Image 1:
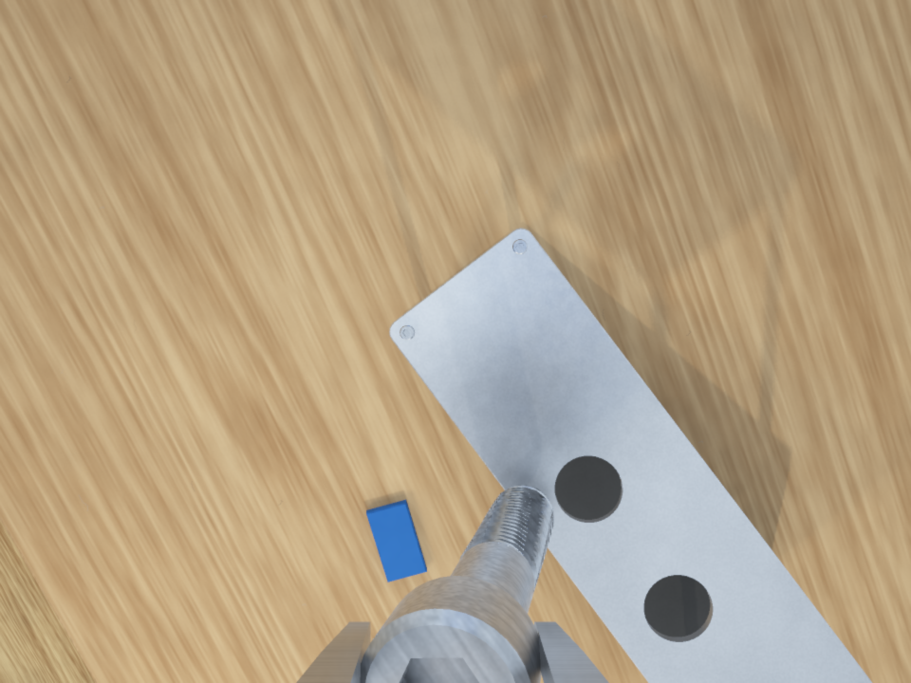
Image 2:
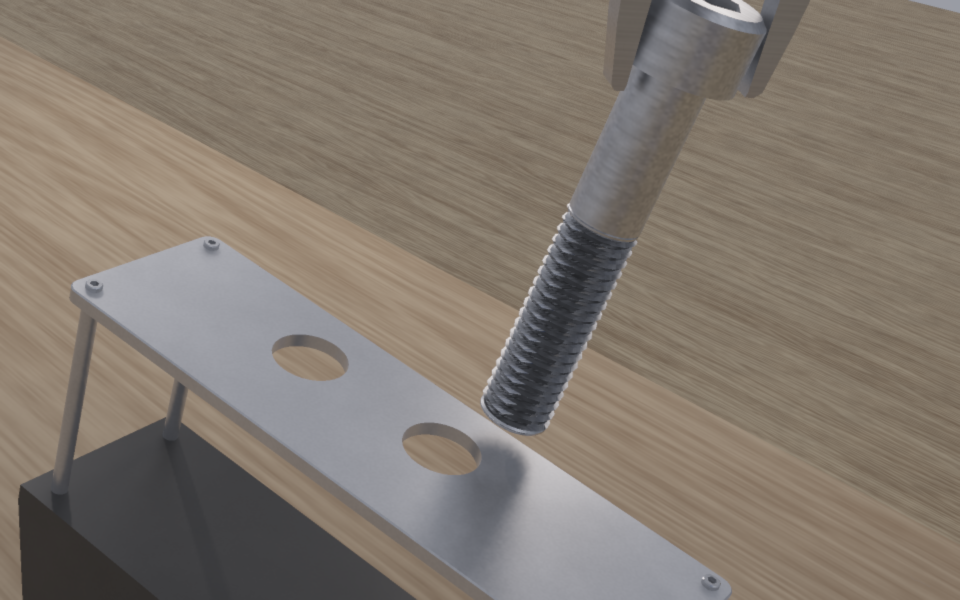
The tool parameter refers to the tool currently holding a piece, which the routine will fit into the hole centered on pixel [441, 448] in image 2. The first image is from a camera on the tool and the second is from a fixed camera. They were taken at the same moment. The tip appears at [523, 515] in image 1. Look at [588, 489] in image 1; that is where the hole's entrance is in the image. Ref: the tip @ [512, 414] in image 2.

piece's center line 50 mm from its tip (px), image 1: [500, 566]
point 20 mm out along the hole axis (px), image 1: [593, 503]
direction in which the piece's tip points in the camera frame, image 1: [0.20, -0.06, 0.98]
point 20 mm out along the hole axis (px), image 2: [462, 387]
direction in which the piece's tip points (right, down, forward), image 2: [-0.36, 0.83, 0.43]
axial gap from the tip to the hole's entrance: 0.0066 m
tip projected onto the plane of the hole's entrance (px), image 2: [505, 434]
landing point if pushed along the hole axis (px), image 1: [523, 510]
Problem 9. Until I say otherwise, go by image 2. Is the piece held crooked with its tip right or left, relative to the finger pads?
left
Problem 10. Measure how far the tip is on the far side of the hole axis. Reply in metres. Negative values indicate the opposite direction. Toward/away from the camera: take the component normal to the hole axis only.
0.0160
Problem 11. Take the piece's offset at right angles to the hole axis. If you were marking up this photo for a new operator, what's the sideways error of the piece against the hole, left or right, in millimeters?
Right, 14.8 mm
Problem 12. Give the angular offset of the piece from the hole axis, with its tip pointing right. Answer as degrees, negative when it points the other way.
-5
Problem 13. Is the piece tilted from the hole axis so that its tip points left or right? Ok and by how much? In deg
left, 5°
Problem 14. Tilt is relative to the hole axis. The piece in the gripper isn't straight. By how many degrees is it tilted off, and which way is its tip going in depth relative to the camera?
5°, tip toward the camera
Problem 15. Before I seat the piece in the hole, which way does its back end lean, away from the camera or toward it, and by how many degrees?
Away from the camera, by 5 degrees.
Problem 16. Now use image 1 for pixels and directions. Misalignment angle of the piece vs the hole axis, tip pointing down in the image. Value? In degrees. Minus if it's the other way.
-2
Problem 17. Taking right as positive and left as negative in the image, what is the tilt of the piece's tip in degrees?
6°
